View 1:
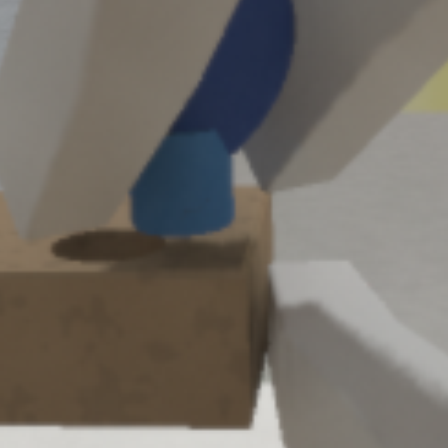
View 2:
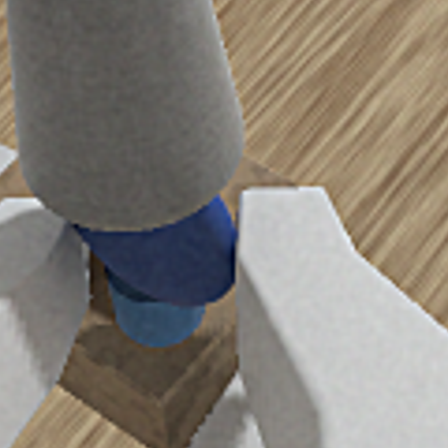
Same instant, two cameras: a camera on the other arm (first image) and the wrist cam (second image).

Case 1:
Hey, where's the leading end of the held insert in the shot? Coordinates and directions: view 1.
(183, 222)
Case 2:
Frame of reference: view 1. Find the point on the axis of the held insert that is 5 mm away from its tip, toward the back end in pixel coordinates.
(180, 173)
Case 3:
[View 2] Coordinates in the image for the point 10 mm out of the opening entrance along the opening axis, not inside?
(103, 235)
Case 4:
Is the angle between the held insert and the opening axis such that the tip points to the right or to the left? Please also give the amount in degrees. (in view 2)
0°
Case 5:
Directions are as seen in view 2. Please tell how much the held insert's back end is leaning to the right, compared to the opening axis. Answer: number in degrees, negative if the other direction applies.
0
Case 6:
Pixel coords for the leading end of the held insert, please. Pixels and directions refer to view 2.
(160, 309)
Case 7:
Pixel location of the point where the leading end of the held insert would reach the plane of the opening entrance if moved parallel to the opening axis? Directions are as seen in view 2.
(162, 320)
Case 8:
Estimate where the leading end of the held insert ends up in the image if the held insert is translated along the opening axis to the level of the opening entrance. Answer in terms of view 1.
(184, 245)
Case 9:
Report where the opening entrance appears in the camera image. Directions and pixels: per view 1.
(107, 244)
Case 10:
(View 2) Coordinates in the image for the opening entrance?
(113, 282)
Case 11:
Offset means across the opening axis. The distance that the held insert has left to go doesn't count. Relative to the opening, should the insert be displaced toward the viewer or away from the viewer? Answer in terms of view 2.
Away from the viewer
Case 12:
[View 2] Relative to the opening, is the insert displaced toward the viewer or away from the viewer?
Toward the viewer
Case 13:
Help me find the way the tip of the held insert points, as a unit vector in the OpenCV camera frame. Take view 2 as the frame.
[0.12, 0.59, 0.80]
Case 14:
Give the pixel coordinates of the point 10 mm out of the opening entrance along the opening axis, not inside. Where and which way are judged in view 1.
(101, 148)
